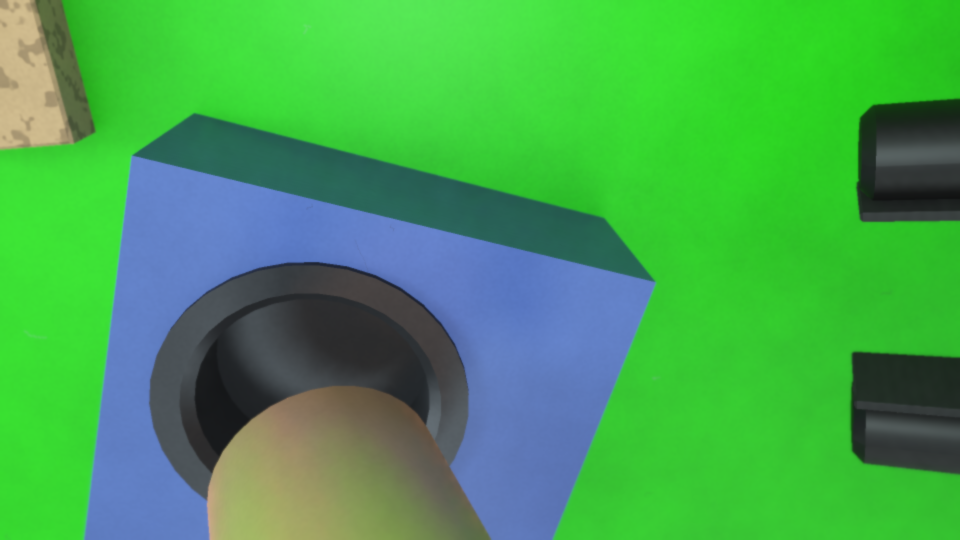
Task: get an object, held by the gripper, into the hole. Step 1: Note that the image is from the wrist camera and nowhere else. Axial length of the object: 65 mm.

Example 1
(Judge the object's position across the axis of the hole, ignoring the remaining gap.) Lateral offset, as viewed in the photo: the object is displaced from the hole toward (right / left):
Right
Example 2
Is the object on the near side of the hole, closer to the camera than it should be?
No
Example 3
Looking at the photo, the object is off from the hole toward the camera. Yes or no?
No
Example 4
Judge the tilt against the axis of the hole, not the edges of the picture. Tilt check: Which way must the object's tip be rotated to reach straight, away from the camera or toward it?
The tip must be rotated 4° toward the camera.
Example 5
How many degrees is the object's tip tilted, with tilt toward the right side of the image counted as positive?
-16°
